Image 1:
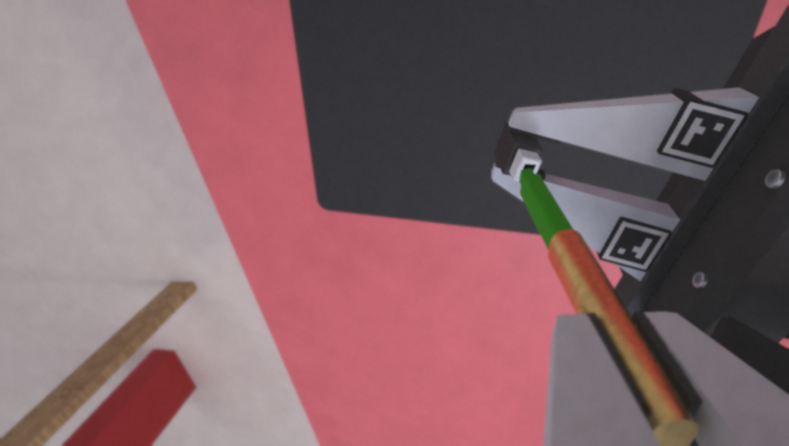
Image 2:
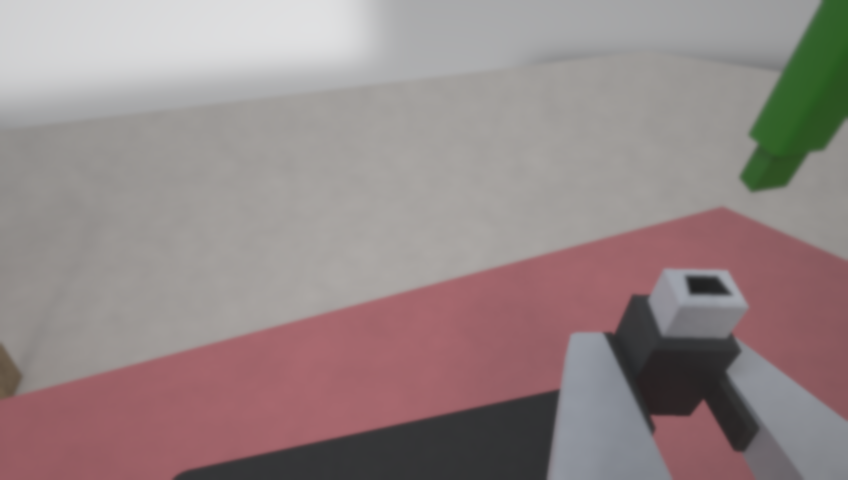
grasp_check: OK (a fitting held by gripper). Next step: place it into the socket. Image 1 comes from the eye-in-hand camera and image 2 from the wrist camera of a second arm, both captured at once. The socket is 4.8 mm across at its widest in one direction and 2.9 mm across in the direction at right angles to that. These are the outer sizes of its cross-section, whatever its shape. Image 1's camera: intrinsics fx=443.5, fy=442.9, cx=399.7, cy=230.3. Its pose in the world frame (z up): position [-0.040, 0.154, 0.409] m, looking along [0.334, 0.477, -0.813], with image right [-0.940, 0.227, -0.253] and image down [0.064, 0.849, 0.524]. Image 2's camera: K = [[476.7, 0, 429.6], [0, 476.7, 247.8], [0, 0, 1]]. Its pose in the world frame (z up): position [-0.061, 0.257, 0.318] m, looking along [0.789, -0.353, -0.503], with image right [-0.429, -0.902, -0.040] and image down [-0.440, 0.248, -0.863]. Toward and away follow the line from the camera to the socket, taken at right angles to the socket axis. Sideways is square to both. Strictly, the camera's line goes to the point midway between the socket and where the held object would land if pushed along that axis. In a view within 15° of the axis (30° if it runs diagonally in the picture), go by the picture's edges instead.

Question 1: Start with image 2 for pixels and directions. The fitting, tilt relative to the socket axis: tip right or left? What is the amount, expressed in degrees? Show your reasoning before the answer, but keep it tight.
Tip at [759, 183]
10 mm back along its center line: [813, 97]
If it were straight, that would be at [811, 96]
The difference has a component of 2.4 px right
At about 12.5 px/mm, that's 2.4 / 12.5 = 0.2 mm
Its tail end leans asin(0.2 / 10) = 1° that way, so its tip points left
Answer: left, 1°
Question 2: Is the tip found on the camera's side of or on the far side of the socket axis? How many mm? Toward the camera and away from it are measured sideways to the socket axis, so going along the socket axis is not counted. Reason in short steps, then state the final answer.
Image 2: tip at [759, 183], socket at [706, 285]
Image 1: tip at [524, 175], socket at [527, 171]
Let g be the gap along the axis, d the offset away from image 2's camera, and s the offset to the right in image 2
s ≈ -0.6 mm
In image 2 it looks 12.3 mm out along the axis: 0.77 g + 0.64 d = 12.3
In image 1 it looks 0.7 mm out along the axis: 0.49 g - 0.87 d - 0.08 s = 0.7
Solving: g = 11.3 mm, d = 5.6 mm
Answer: far side, 5.6 mm
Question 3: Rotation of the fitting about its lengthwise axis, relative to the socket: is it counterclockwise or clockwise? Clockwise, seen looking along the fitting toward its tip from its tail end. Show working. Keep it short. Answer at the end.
Across its tip, its midline runs from [751, 175] to [768, 190]
Matched to the socket, that would run from [754, 175] to [765, 190]
So it's rolled about 15° counterclockwise
Answer: counterclockwise
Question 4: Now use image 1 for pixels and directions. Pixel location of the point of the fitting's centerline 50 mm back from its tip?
[597, 305]
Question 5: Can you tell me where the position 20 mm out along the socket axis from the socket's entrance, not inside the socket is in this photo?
[545, 205]
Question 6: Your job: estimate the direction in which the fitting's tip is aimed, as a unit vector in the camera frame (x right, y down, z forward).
[-0.01, -0.55, 0.84]
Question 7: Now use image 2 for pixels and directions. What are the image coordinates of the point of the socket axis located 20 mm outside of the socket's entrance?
[797, 134]
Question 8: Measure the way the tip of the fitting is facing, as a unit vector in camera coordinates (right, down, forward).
[-0.01, 0.70, 0.71]
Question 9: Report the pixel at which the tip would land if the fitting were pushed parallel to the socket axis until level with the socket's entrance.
[715, 257]
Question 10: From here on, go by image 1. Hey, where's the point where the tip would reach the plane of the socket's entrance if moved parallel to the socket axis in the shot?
[516, 158]
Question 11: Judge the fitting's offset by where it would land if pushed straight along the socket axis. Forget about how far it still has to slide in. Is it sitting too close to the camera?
Yes
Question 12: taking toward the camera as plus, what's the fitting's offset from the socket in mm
+5.5 mm
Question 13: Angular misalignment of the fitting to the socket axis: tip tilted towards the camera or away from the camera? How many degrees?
towards, 1°
